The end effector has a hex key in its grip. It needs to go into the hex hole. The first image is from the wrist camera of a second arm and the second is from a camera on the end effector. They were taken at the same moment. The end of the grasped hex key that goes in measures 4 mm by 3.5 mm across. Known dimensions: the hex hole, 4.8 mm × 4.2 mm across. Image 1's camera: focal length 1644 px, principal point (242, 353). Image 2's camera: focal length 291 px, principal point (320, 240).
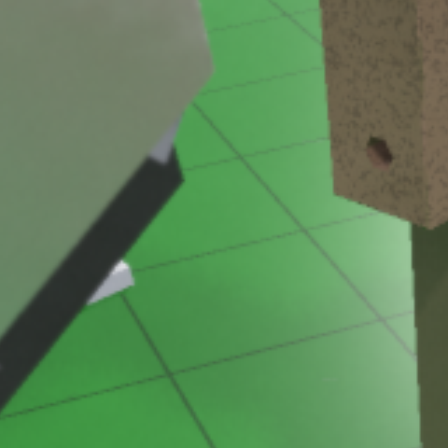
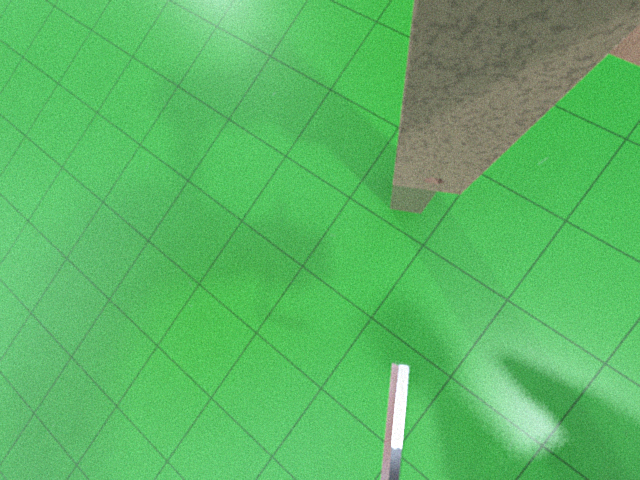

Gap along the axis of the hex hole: 40.8 mm
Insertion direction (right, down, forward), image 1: [0.74, -0.41, 0.54]
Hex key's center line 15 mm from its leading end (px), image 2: (394, 439)
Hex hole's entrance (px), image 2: (433, 180)
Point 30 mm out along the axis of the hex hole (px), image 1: (196, 244)
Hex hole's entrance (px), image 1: (379, 153)
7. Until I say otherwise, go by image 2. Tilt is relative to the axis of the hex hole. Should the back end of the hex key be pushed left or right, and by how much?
Left, 5°
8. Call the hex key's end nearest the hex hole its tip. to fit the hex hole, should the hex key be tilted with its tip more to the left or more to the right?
right
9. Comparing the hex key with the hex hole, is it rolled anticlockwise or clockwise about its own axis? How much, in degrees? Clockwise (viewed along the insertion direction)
14° clockwise
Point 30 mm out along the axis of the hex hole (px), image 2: (409, 312)
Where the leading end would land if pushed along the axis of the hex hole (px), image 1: (380, 147)
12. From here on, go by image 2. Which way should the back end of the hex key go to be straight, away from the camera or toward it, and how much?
Away from the camera, 5 degrees.
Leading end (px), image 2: (401, 363)
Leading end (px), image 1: (123, 274)
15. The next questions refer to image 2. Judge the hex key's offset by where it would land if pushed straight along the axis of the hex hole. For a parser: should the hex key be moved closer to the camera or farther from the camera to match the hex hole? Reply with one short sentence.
It should be moved farther from the camera.
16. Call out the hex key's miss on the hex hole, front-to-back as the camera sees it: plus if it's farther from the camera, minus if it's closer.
-0.9 mm
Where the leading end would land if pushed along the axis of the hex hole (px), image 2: (435, 179)
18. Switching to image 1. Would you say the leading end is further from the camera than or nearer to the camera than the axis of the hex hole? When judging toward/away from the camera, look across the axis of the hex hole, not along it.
Nearer
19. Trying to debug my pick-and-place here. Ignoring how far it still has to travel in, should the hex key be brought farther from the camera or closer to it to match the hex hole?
Farther
